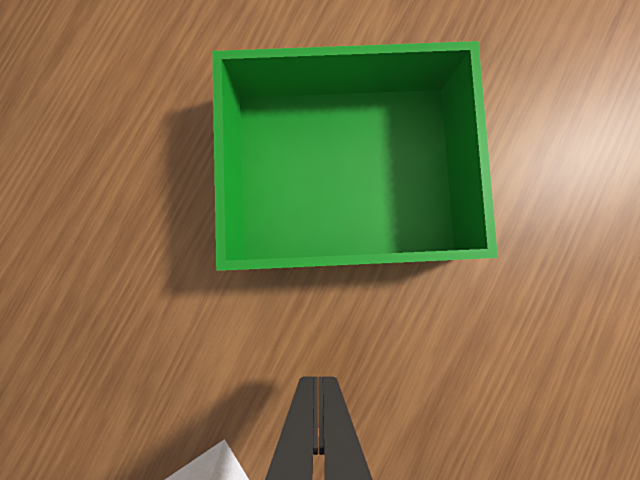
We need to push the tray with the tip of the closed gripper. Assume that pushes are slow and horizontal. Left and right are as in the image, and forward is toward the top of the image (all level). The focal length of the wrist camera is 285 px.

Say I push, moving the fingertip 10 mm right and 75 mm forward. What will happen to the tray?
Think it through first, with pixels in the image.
The push goes from (318, 379) to (341, 208).
In the image, it goes mostly up.
The center of mass is at (346, 168). Projected to the push's height, it's at (349, 158).
The push's line passes through the center of mass.
Pushing up, through the center of mass, slides it with almost no turn.
Answer: It slides along with almost no turn.
